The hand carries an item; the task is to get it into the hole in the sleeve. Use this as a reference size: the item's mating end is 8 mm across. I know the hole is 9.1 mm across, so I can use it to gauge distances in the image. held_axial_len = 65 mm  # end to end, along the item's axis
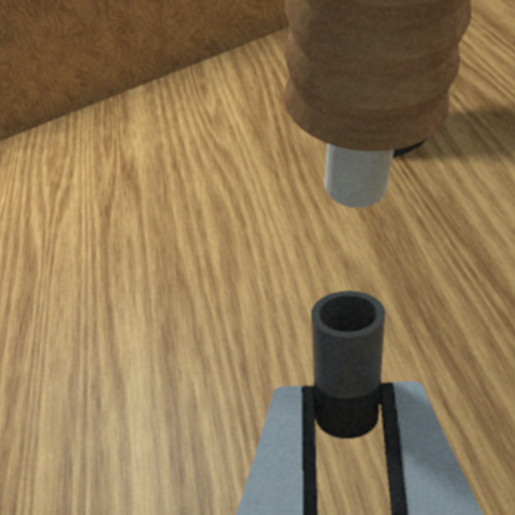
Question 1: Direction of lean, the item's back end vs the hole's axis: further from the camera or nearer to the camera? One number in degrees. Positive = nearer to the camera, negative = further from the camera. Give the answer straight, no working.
11
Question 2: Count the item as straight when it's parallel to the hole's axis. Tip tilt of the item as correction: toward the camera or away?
As correction, the tip should be tilted 11° toward the camera.
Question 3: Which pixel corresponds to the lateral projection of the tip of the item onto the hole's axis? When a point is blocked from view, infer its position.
(349, 170)
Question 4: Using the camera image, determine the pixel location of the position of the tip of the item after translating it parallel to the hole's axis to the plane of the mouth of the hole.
(352, 331)
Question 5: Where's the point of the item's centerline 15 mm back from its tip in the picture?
(369, 71)
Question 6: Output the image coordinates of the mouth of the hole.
(348, 313)
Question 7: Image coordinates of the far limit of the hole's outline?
(348, 295)
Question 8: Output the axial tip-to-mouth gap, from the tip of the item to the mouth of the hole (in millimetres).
23 mm
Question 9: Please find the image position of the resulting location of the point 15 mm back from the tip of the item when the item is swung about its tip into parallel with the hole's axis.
(357, 59)
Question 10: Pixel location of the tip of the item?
(355, 187)
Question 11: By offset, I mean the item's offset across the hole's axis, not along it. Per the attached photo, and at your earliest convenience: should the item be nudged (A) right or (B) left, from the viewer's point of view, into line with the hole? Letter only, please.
B
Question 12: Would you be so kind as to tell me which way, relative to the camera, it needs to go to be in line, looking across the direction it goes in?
Away from the camera
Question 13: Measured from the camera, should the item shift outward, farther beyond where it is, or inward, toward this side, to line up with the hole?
Outward
